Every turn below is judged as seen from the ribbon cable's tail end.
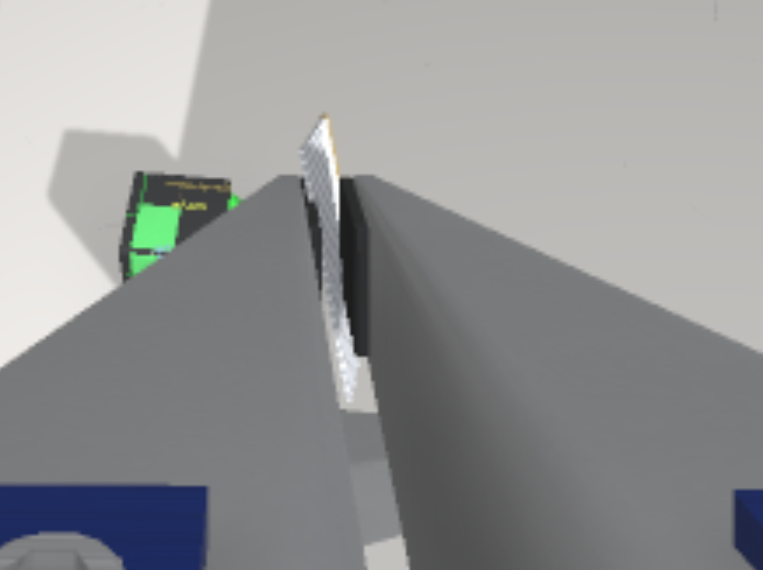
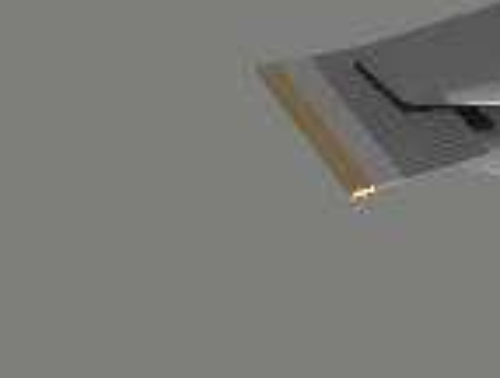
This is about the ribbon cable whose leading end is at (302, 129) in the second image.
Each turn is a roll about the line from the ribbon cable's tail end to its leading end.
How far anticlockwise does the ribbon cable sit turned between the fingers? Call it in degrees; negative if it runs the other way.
11
